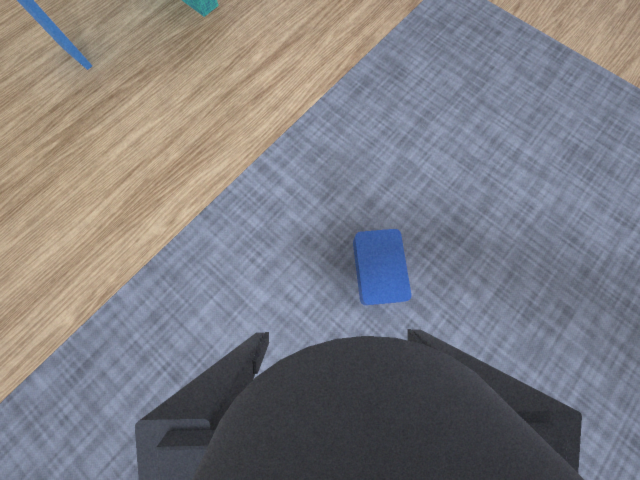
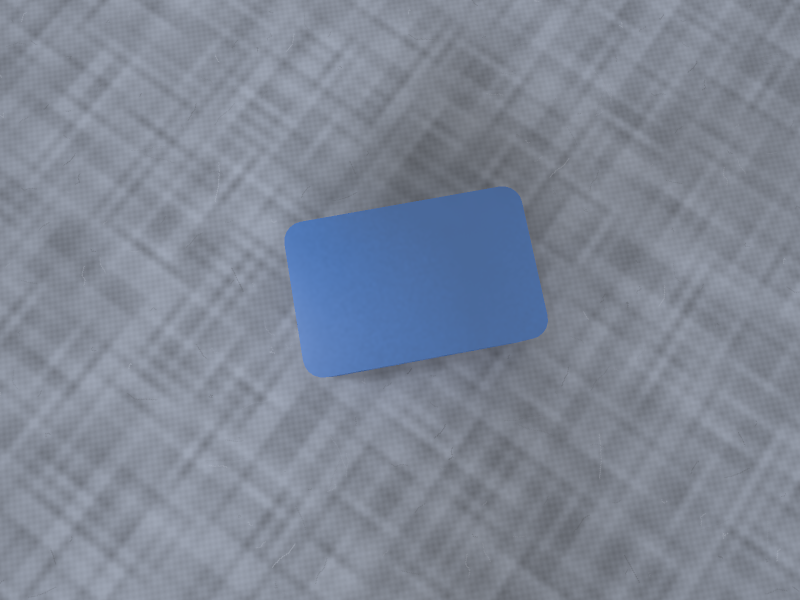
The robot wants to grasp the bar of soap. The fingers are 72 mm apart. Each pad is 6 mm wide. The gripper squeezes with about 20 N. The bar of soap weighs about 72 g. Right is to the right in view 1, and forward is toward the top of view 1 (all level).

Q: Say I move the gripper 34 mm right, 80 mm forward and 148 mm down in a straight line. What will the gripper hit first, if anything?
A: The bar of soap
